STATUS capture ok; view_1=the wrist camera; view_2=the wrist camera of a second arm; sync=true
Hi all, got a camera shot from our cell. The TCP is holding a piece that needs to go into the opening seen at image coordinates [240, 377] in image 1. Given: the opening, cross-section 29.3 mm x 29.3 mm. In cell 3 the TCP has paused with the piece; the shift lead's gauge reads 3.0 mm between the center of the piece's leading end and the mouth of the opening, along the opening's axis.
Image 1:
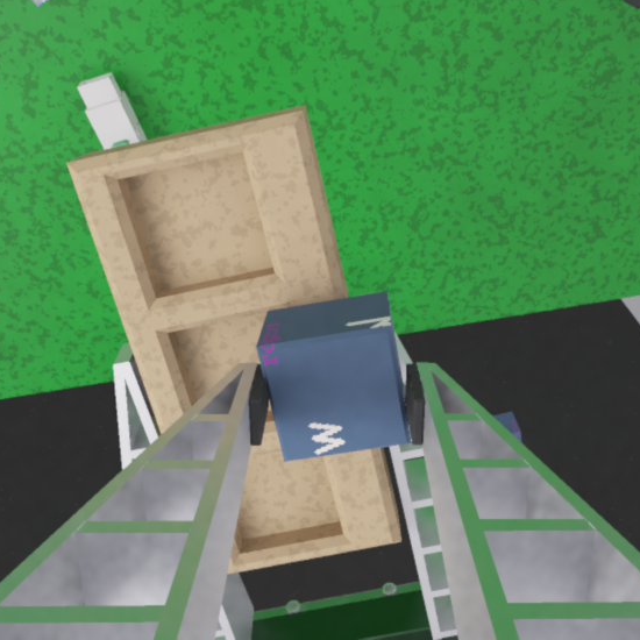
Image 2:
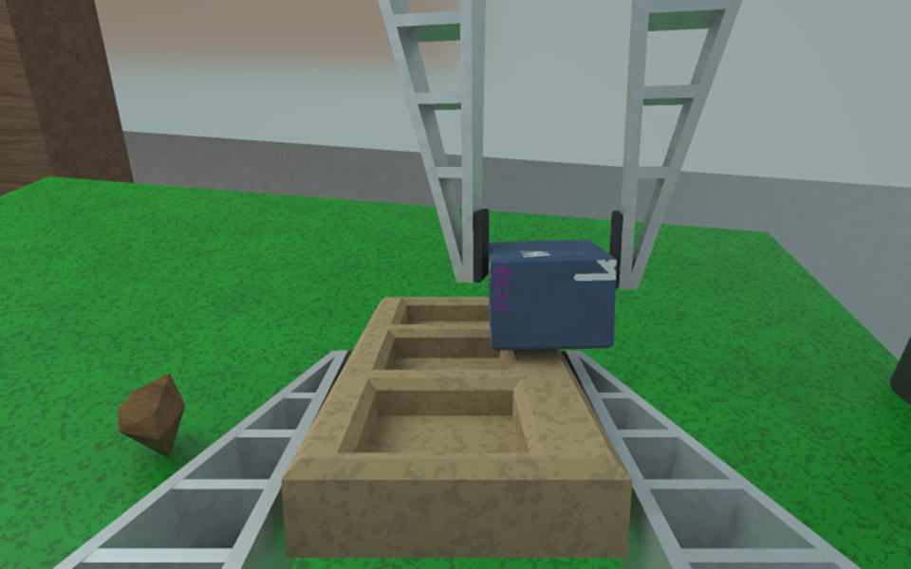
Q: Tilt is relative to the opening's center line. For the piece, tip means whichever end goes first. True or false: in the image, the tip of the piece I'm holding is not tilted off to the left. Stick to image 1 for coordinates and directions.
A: True

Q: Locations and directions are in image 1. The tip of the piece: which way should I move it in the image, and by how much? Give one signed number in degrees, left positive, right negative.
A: 2°

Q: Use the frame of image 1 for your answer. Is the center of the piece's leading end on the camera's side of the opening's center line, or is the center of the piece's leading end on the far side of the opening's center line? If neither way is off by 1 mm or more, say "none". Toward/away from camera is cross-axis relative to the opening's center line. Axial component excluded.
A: camera's side

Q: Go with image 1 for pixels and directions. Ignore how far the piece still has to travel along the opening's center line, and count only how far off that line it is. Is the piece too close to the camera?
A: Yes.

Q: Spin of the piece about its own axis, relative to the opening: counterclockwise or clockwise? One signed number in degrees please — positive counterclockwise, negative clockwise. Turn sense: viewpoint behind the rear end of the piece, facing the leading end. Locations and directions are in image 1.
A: -2

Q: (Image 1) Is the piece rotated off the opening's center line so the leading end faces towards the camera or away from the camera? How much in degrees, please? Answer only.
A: 1° towards

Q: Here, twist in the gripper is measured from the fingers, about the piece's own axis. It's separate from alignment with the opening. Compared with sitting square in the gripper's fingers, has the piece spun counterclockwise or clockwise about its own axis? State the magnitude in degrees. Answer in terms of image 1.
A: 11° counterclockwise

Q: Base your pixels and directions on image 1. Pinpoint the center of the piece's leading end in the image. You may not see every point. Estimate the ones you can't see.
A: [338, 353]

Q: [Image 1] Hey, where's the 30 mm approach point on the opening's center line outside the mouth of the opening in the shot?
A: [221, 442]

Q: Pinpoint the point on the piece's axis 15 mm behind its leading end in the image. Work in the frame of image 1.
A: [336, 382]

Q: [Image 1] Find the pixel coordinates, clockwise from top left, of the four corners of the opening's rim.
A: [165, 336], [283, 311], [311, 417], [199, 439]

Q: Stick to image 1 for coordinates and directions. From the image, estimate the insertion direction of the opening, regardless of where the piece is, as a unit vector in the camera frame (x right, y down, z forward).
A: [-0.02, -0.34, 0.94]

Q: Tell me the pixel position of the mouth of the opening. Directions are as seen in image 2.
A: [446, 347]

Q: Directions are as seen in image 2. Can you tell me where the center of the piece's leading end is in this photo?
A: [545, 333]

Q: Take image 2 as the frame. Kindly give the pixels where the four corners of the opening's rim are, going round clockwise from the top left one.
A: [394, 330], [500, 330], [509, 366], [381, 366]

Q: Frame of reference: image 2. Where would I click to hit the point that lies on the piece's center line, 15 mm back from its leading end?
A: [545, 275]

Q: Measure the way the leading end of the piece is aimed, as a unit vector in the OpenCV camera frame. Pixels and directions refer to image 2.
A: [0.03, 0.98, 0.21]

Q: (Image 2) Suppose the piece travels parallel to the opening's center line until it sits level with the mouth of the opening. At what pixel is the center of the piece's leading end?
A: [545, 344]

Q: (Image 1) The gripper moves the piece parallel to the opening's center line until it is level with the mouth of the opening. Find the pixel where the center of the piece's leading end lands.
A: [338, 348]

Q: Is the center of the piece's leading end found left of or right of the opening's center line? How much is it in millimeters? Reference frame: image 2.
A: 25.1 mm right

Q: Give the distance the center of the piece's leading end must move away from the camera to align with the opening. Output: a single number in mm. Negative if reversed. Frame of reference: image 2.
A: -4.2

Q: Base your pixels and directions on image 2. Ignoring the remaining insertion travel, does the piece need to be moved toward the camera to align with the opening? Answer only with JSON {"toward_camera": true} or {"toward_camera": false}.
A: {"toward_camera": true}

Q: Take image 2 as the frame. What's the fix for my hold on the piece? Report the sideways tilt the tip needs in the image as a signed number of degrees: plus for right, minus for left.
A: -2°

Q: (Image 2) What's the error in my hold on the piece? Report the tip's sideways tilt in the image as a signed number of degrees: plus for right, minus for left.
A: 2°
